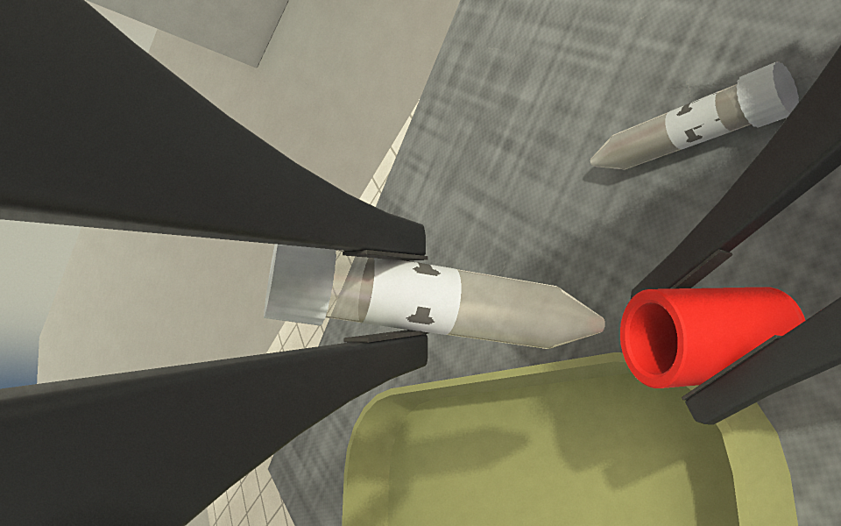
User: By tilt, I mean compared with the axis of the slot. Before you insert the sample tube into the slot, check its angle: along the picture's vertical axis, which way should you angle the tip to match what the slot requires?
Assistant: Up

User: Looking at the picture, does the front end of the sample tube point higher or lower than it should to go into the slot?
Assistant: lower

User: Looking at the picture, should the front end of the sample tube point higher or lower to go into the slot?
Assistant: higher

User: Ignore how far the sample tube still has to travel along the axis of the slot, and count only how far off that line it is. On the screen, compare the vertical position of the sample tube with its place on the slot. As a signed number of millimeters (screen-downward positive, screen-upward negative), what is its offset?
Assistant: -3.0 mm

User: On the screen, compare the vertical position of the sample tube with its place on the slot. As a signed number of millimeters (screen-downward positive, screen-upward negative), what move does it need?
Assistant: +3.0 mm

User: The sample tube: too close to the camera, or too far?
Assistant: Too far

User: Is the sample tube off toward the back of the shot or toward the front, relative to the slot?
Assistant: Toward the back

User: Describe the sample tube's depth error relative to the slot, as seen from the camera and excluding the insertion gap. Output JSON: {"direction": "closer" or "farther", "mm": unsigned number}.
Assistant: {"direction": "farther", "mm": 1.5}

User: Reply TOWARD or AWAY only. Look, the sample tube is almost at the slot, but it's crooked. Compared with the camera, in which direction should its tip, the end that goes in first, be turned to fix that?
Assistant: AWAY

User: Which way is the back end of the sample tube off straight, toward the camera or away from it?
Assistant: Away from the camera, by 4.5°.
